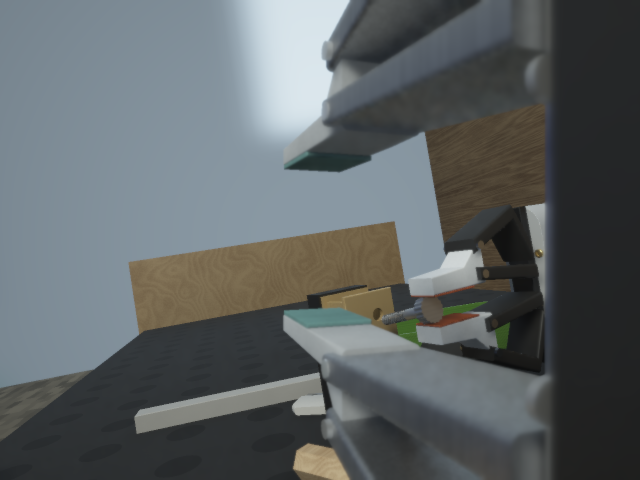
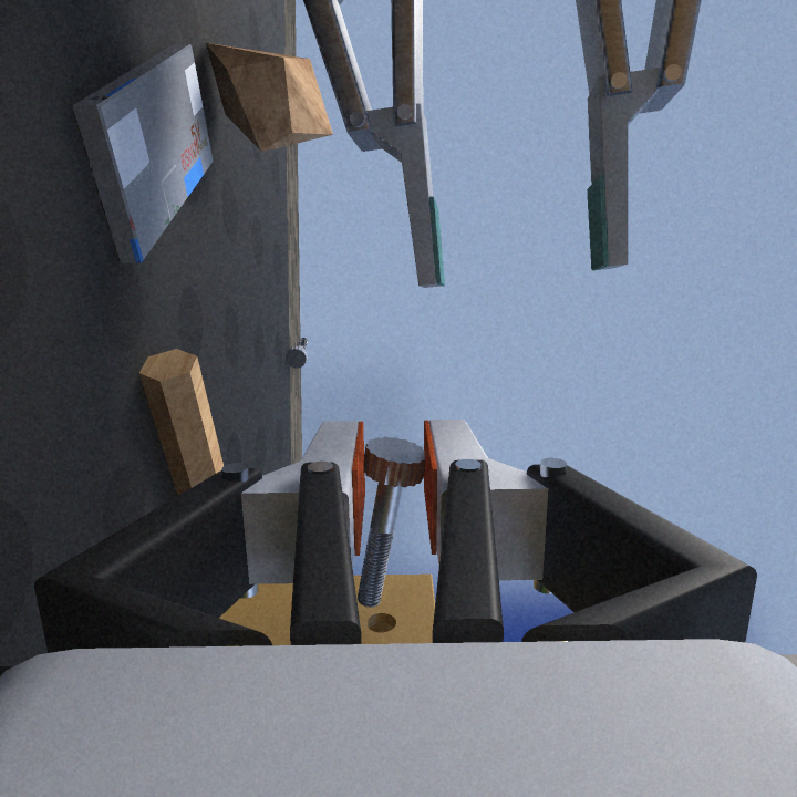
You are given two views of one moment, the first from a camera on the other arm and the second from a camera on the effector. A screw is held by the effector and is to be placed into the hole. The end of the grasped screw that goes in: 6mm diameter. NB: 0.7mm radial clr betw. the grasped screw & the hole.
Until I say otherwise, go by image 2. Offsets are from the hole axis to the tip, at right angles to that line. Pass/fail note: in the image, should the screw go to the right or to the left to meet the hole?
To the right
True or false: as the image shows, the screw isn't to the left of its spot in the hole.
False
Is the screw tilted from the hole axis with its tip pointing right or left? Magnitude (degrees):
11° left
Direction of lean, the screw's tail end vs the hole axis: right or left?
right
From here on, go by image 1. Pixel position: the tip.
[385, 320]
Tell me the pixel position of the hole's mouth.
[378, 314]
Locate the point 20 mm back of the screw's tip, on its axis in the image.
[406, 314]
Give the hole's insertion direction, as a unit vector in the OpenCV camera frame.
[-0.47, 0.10, 0.88]
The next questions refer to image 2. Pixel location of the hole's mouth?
[381, 622]
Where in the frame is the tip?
[368, 600]
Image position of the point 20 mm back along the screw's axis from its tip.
[381, 530]
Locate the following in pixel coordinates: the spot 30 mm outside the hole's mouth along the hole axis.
[378, 515]
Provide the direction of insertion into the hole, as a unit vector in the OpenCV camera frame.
[0.01, 0.96, 0.29]
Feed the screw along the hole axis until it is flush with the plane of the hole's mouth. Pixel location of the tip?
[369, 622]
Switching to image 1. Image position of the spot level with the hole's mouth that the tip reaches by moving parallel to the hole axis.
[378, 319]
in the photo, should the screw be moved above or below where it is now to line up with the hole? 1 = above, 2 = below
1
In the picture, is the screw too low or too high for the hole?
It's too low in the picture.
